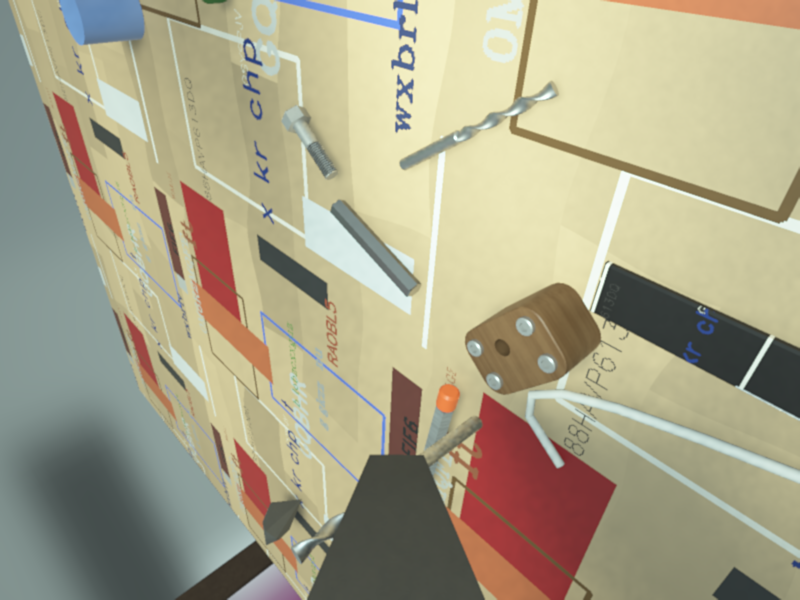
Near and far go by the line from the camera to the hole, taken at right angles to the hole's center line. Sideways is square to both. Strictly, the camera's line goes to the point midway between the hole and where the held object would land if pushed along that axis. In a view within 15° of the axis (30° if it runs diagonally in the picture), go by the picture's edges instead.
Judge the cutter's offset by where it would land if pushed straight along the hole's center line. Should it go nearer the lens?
Yes
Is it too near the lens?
No
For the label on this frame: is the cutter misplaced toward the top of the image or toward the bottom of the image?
Bottom
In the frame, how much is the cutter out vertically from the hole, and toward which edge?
12 mm, toward the bottom edge
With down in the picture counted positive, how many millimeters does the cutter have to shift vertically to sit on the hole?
-12 mm
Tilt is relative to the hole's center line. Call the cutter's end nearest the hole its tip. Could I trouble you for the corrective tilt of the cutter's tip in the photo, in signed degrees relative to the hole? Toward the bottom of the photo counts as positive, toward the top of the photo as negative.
-2°
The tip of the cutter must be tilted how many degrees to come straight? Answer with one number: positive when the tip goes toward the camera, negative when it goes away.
+5°
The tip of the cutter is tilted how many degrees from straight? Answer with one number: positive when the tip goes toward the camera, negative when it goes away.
-5°
